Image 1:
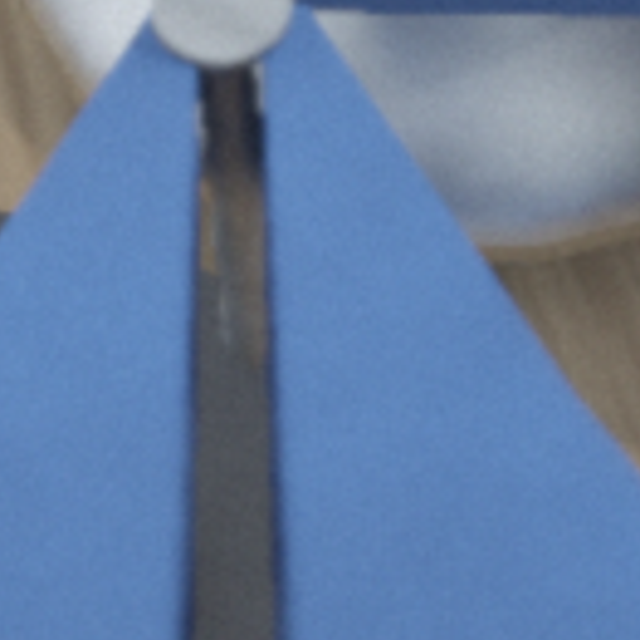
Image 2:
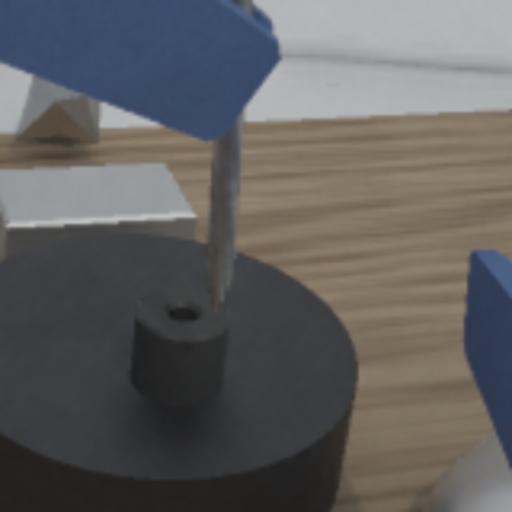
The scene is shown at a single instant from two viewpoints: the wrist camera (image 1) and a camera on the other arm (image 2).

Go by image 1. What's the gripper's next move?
Swing the held nail's top 3 degrees right and 2 degrees to the far side, pivoting on its bottom. Move the held nail 10 mm left and 2 mm to the near side. Then push it straight in.
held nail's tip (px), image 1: [252, 368]
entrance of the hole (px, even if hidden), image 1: [90, 461]
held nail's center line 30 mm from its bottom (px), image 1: [229, 102]
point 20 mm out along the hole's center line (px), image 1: [74, 294]
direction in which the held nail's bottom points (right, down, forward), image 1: [0.05, 0.67, 0.75]
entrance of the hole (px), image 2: [183, 311]
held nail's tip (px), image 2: [216, 312]
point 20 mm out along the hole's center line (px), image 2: [199, 162]
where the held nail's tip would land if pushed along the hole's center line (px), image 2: [210, 361]
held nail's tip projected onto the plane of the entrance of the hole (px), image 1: [252, 421]
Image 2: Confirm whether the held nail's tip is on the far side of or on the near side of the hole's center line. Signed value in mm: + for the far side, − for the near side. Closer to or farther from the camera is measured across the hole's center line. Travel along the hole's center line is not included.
-10
